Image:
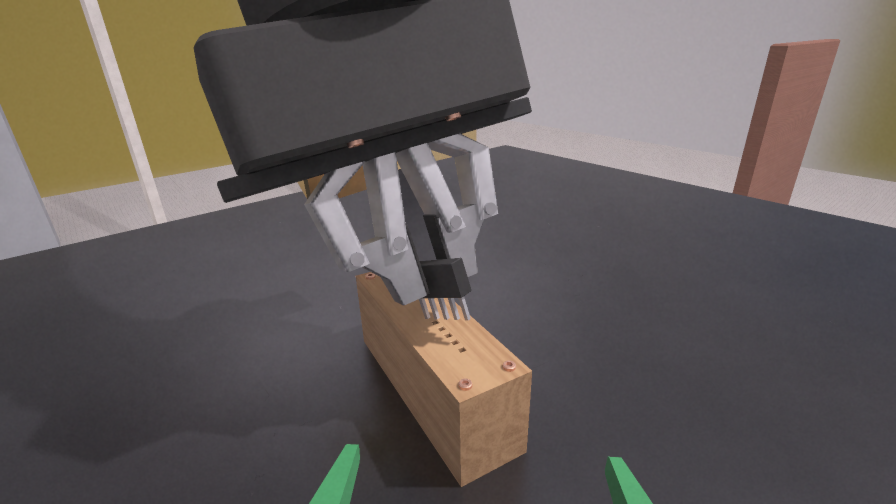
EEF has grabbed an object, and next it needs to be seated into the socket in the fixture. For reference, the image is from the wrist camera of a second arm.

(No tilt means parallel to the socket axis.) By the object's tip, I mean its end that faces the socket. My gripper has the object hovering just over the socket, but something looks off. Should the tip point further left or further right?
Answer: Further left.

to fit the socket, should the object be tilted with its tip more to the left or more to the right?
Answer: left

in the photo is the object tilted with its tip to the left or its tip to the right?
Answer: right

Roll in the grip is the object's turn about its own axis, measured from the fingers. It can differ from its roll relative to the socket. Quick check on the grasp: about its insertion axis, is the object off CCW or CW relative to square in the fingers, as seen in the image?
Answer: CCW

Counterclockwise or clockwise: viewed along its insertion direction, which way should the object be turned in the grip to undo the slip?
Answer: It should be turned clockwise in the grip.

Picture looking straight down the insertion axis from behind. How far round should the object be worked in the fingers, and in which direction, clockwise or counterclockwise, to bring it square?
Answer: 23° clockwise

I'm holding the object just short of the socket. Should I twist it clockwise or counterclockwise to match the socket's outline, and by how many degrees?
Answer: Clockwise, 23 degrees.

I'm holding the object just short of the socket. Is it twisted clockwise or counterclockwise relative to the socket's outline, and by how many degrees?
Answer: Counterclockwise, 23 degrees.

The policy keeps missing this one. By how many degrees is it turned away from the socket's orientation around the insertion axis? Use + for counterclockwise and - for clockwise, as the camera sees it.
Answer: 23°

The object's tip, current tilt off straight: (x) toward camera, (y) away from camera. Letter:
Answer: x
